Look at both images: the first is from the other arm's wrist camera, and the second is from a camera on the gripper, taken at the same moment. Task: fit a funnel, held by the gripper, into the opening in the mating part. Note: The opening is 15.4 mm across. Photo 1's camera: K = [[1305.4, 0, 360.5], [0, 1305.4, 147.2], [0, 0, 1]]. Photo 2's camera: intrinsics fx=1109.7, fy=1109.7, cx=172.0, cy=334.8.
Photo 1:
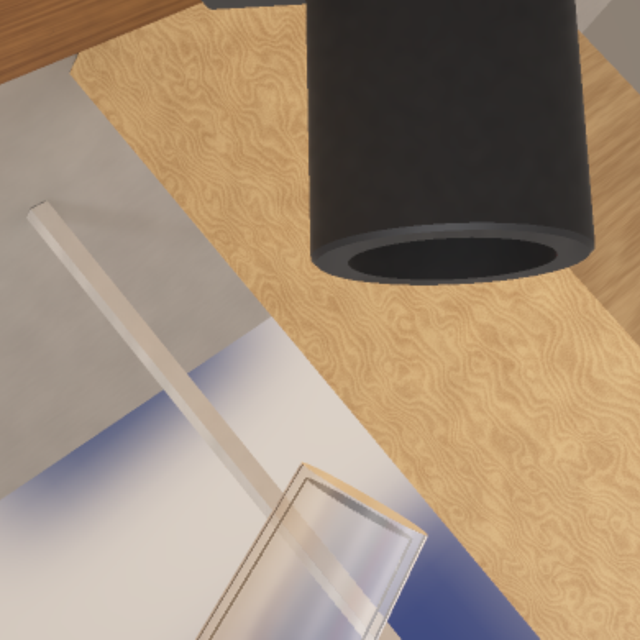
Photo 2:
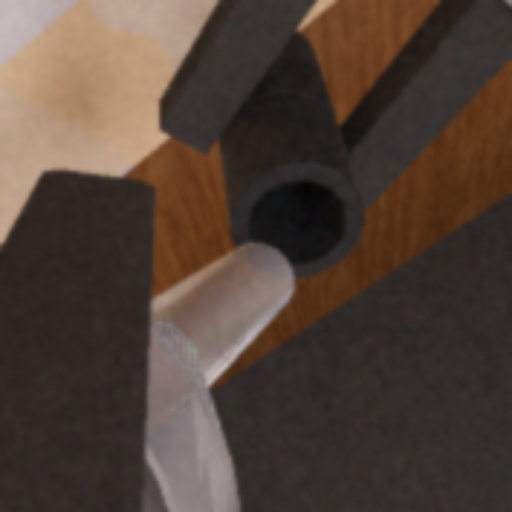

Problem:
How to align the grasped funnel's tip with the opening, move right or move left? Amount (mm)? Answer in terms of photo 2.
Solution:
right, 7.0 mm

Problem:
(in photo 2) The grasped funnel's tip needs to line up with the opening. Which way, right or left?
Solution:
right

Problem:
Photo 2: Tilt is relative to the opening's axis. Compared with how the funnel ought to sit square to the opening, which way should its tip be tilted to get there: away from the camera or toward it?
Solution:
Toward it

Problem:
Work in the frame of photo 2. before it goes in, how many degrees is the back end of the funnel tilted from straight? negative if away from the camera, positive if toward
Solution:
+21°

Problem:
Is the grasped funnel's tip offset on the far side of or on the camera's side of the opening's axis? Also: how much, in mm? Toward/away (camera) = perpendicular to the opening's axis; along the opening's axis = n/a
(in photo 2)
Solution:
camera's side, 3.0 mm

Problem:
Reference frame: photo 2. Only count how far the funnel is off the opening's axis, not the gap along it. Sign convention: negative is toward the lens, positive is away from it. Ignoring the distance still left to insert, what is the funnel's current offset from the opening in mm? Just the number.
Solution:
-3.0

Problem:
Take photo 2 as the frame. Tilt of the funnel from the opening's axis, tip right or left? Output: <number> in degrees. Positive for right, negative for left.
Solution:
24

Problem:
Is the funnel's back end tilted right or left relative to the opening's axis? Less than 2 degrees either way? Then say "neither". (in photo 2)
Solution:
left
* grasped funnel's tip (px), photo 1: (364, 498)
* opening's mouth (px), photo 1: (452, 260)
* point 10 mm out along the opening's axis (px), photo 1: (459, 397)
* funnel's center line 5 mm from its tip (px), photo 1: (330, 561)
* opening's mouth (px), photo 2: (297, 224)
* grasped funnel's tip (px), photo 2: (259, 278)
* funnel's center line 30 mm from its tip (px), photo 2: (164, 355)
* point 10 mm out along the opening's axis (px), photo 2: (305, 260)
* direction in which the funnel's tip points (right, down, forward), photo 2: [0.44, -0.35, 0.83]
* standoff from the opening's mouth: 16.7 mm
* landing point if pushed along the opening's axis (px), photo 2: (249, 216)
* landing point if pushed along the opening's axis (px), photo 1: (357, 271)

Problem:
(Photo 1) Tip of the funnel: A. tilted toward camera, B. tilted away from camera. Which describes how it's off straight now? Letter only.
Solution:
A

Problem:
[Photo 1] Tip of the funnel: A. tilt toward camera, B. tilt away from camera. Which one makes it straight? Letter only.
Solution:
B
